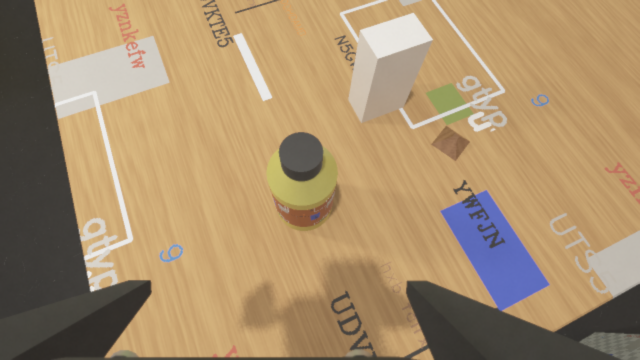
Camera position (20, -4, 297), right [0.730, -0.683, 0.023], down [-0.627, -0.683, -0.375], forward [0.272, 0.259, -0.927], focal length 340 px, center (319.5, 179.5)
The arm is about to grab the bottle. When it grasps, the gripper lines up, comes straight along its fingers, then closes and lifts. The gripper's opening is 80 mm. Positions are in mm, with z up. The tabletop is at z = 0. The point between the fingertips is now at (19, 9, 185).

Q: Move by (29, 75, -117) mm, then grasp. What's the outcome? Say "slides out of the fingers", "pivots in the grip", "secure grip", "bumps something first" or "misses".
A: bumps something first
